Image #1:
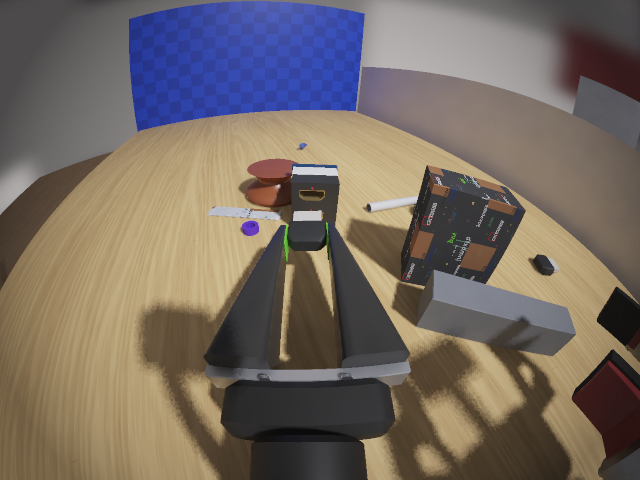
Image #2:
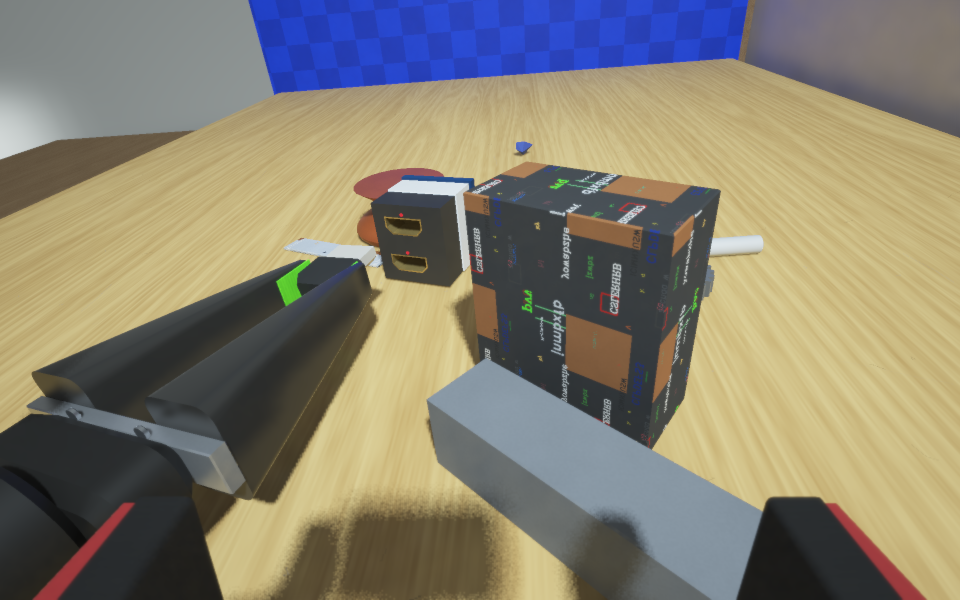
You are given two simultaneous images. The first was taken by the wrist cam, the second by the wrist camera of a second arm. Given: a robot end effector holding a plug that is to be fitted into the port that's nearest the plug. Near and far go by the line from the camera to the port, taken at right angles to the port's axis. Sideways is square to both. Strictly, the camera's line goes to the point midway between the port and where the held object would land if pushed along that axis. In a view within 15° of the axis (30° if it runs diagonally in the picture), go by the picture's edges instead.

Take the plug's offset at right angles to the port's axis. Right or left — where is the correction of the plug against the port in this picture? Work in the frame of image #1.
Right
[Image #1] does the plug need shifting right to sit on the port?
yes
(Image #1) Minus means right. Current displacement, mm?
4 mm
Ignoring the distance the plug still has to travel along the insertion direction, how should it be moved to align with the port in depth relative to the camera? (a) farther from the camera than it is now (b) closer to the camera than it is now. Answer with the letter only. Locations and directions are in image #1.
a
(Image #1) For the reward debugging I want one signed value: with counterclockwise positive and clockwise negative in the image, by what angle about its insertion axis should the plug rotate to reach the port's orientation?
-4°
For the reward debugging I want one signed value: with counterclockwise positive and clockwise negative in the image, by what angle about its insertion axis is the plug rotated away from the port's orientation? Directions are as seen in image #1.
4°
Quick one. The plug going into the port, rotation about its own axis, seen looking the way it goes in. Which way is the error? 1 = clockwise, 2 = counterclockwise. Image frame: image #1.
2
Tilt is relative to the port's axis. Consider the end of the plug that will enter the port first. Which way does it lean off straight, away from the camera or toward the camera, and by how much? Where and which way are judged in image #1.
Toward the camera, 4°
